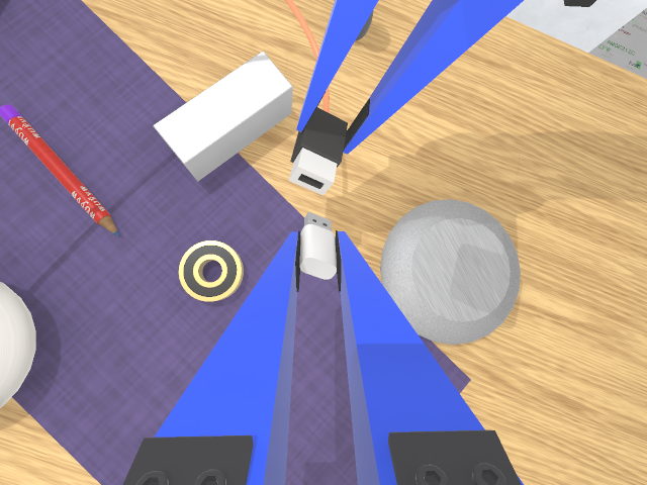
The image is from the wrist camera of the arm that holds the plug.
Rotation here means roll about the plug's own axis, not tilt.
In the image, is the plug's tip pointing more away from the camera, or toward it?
Away
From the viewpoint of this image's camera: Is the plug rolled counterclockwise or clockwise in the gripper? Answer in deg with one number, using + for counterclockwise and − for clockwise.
-26
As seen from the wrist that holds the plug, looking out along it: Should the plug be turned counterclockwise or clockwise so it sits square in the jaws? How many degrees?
26° counterclockwise
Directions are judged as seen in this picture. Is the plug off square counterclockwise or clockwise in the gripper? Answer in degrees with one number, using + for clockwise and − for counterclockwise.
26
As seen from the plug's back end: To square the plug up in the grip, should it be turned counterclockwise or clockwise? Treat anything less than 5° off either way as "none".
Counterclockwise
